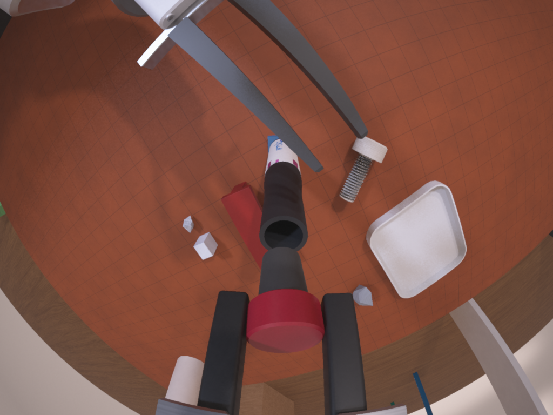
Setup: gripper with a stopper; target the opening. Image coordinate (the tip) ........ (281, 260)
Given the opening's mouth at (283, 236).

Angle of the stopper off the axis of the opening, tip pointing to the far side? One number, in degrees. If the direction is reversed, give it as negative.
-6

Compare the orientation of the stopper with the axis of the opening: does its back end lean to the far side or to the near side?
Far side

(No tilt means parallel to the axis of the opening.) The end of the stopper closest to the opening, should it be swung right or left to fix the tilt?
It should be swung right.

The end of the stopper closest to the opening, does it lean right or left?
It leans left.

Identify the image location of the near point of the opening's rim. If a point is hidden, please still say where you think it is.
(283, 220)

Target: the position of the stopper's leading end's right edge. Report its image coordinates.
(300, 259)

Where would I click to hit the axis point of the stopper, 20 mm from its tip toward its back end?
(283, 295)

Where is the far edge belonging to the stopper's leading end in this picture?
(281, 272)

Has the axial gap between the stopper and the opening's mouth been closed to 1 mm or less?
No

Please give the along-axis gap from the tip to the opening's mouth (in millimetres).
20

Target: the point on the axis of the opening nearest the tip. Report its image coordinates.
(283, 260)

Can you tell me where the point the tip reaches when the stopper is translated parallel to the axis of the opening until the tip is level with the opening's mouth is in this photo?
(281, 236)

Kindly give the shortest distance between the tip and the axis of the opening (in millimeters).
1
